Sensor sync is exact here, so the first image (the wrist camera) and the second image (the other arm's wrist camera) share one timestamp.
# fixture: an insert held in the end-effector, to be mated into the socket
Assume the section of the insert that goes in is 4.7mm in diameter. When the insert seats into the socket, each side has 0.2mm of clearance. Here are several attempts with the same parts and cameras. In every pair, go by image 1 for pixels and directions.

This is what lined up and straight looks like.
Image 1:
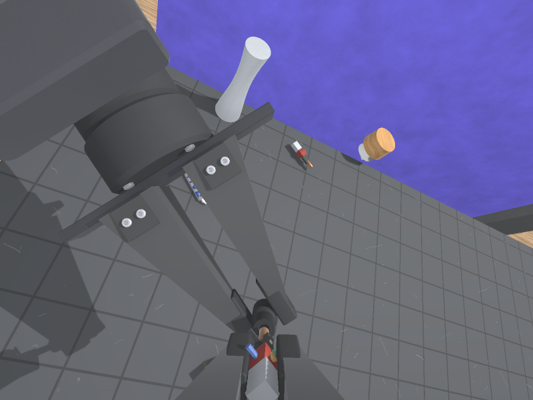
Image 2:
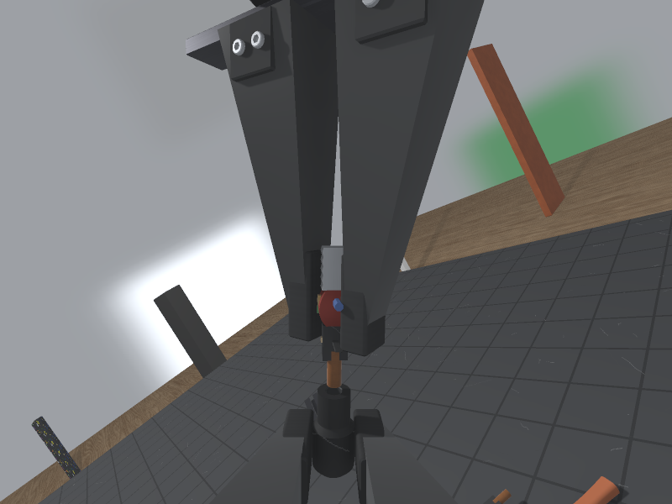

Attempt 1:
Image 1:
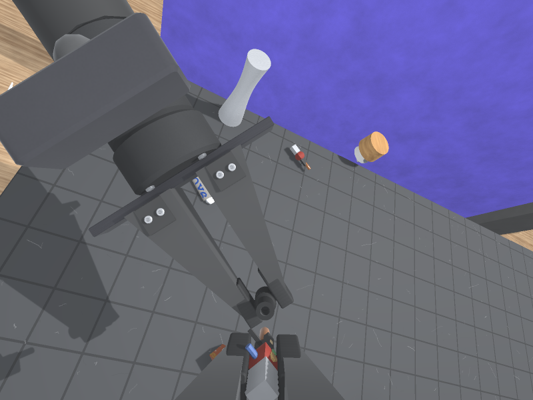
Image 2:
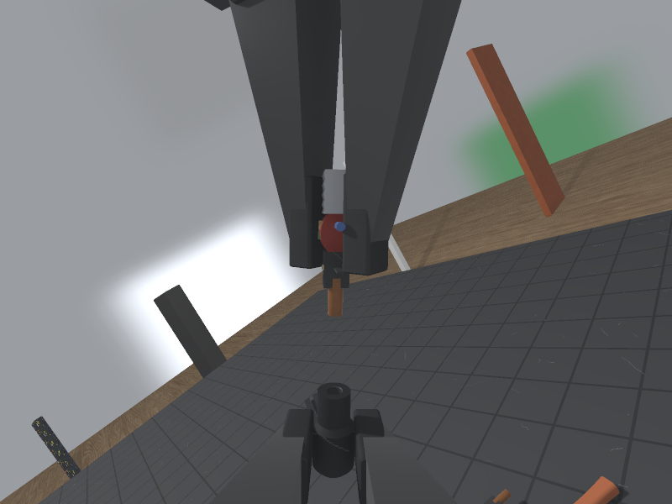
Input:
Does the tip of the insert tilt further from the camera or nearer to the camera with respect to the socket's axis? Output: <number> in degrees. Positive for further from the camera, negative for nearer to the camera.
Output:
0.2
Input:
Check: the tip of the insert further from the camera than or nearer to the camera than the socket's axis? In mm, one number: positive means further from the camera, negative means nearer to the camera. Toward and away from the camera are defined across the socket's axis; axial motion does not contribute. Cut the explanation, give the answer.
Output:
0.1
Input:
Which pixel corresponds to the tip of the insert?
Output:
x=264, y=331

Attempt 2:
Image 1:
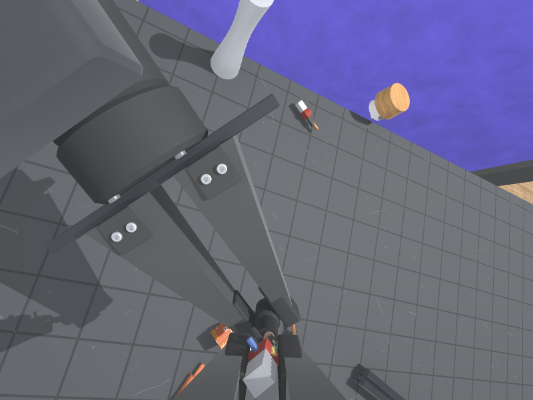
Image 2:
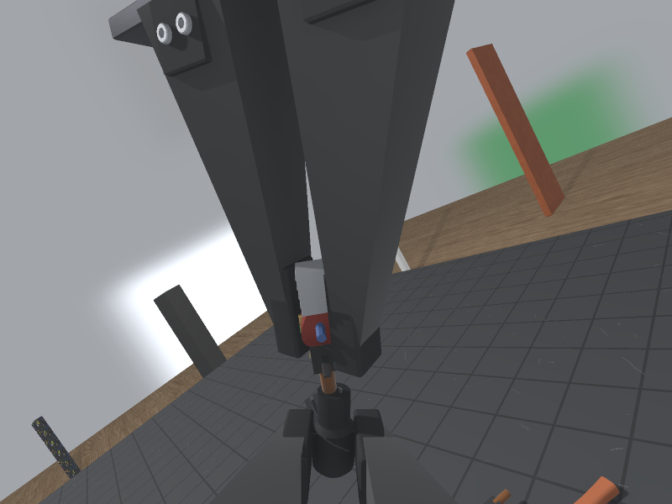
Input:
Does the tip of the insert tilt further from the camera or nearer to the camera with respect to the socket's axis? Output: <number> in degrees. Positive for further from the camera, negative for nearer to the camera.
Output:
20.3
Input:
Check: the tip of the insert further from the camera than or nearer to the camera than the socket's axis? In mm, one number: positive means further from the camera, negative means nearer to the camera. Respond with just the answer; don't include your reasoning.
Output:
-1.2
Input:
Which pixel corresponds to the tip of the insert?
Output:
x=269, y=336

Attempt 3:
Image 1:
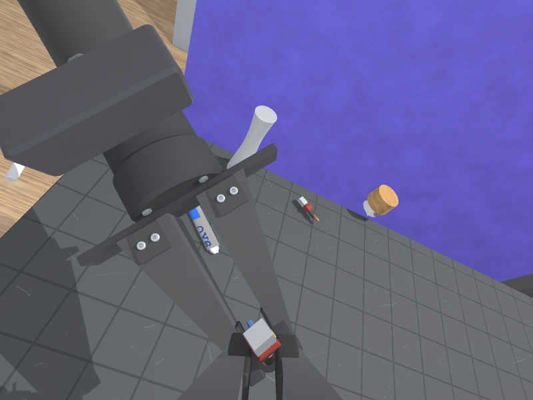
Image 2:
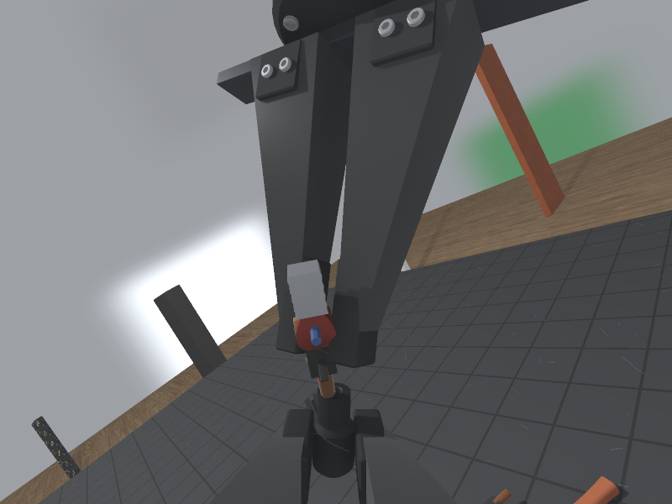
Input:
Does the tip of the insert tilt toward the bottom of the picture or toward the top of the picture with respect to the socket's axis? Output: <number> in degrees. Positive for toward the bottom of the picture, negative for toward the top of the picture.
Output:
21.2
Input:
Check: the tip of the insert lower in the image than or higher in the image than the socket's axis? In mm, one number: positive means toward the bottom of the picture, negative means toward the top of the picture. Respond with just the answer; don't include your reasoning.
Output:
-3.5
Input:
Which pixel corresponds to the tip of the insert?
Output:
x=268, y=352

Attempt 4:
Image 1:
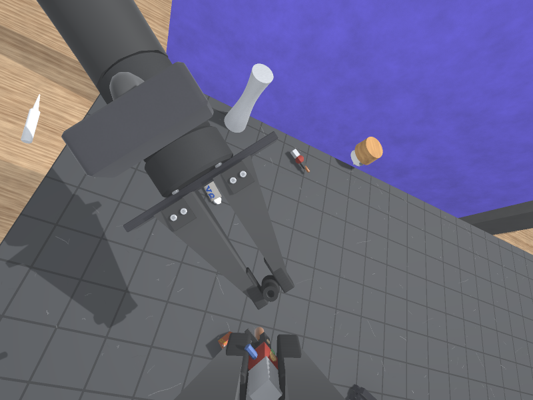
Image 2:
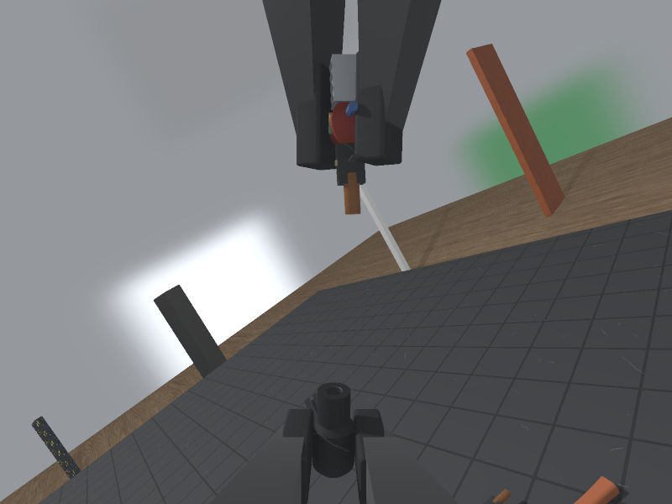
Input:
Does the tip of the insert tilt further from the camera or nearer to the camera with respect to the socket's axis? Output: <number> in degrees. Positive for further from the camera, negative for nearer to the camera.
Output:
0.2
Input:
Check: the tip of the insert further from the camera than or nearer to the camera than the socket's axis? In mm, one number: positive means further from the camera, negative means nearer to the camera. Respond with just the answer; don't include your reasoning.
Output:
-0.4
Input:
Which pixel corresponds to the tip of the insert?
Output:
x=259, y=331

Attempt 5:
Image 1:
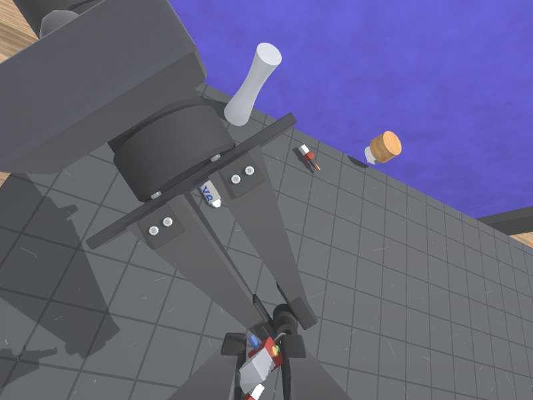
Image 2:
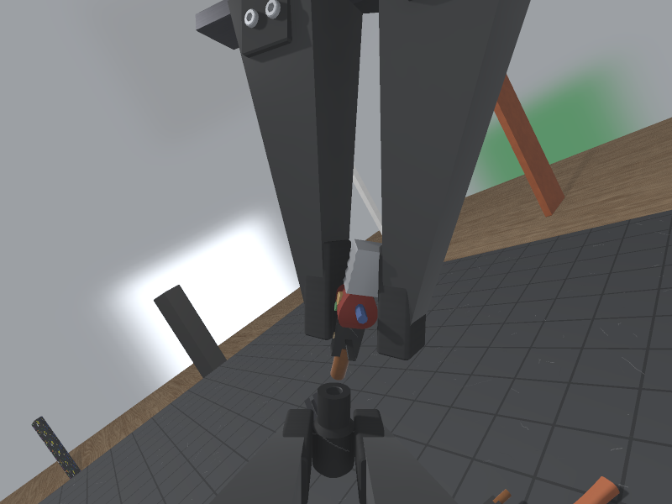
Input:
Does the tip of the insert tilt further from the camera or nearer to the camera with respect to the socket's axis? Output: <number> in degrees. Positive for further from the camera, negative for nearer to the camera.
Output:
12.1
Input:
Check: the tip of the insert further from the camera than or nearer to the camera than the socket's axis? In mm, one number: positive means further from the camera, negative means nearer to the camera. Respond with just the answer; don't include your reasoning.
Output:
-1.9
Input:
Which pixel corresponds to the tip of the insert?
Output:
x=283, y=337
